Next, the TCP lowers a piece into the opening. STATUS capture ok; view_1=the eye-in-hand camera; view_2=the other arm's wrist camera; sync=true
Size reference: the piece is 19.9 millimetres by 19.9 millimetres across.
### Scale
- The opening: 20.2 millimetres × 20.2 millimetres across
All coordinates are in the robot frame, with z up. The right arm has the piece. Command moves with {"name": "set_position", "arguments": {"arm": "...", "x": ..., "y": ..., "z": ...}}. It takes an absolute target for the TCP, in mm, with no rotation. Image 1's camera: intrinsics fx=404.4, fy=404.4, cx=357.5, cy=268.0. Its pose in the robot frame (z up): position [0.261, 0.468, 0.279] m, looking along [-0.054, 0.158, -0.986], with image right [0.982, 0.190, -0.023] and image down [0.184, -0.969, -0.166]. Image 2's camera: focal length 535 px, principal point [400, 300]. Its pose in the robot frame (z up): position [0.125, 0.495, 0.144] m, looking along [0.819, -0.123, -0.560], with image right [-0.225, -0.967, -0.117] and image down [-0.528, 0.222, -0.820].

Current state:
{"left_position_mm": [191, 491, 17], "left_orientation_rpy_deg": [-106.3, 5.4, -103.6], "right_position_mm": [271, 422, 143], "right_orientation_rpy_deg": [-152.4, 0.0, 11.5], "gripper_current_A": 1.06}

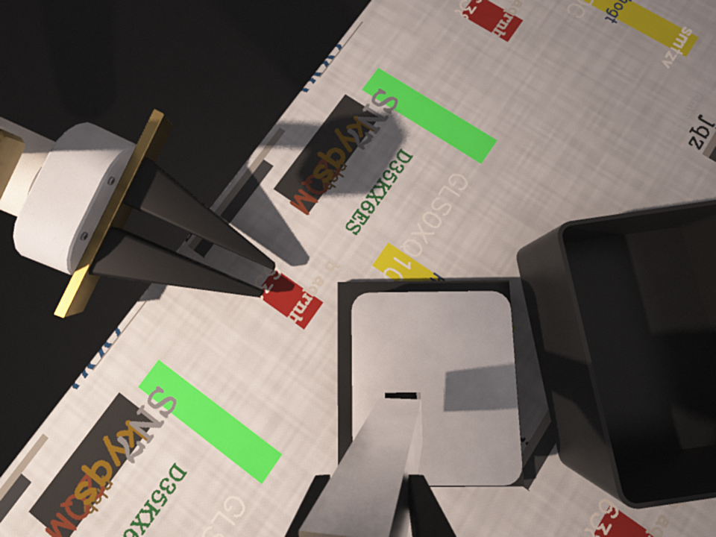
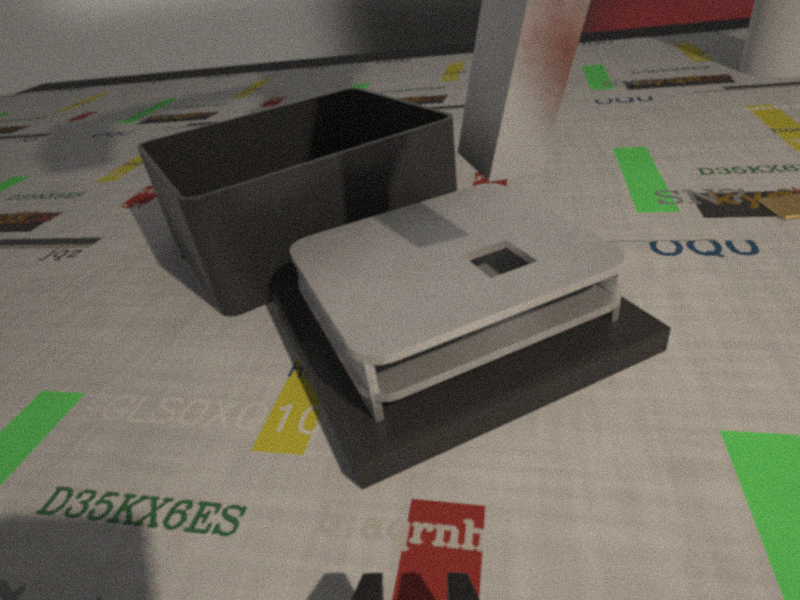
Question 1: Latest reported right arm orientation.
[-152.4, 0.0, 11.5]
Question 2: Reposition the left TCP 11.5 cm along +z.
{"name": "set_position", "arguments": {"arm": "left", "x": 191, "y": 491, "z": 132}}
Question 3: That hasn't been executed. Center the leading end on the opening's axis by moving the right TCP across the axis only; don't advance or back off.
{"name": "set_position", "arguments": {"arm": "right", "x": 276, "y": 420, "z": 143}}
